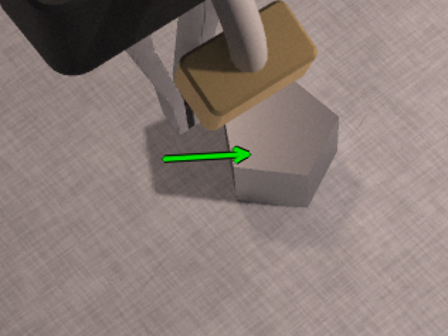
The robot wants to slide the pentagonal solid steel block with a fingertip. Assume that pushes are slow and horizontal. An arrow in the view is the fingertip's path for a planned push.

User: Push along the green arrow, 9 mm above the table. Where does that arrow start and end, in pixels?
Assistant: From [164, 158] to [247, 154]

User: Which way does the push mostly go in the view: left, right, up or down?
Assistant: right

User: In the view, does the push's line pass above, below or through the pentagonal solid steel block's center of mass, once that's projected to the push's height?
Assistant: Through it

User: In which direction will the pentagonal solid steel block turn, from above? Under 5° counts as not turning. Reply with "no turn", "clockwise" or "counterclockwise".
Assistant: no turn
